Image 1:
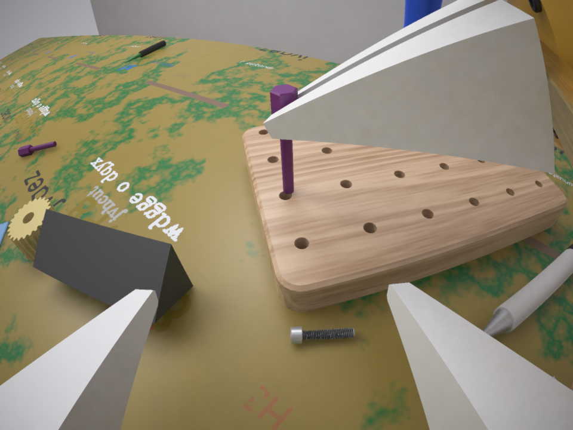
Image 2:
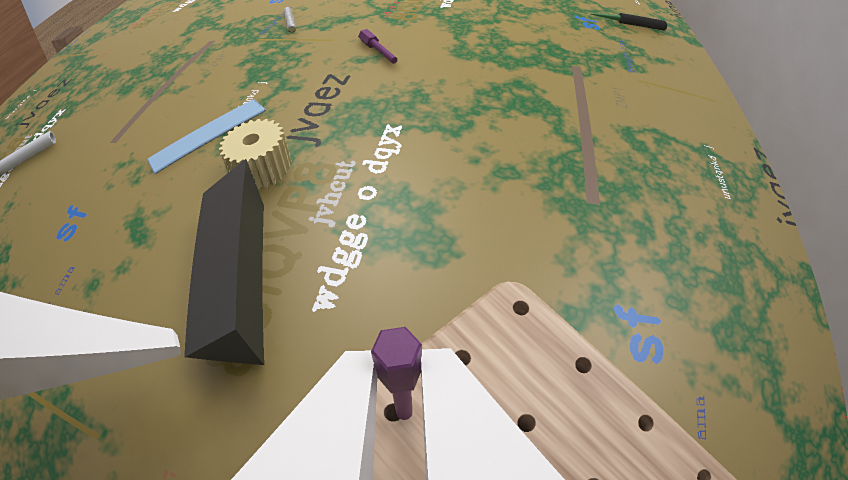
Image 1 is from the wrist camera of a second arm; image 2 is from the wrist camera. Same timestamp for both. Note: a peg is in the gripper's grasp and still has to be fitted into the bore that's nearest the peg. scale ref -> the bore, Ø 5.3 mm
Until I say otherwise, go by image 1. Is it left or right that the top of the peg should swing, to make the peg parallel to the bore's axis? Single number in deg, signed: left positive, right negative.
0

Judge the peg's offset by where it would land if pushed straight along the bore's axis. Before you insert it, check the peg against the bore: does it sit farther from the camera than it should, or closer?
Farther

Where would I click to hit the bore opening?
[285, 195]

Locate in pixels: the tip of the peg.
[288, 190]

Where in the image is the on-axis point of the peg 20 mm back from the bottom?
[286, 152]

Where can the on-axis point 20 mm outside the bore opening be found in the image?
[283, 156]

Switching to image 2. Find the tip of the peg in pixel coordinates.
[404, 412]

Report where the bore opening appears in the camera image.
[393, 412]

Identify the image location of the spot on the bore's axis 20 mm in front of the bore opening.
[388, 391]

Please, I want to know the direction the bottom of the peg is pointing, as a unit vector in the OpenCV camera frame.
[0.00, 0.62, 0.79]

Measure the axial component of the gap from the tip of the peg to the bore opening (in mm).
0

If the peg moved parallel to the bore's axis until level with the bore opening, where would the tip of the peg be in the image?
[404, 412]

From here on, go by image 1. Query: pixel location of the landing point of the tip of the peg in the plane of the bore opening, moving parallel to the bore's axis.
[288, 190]
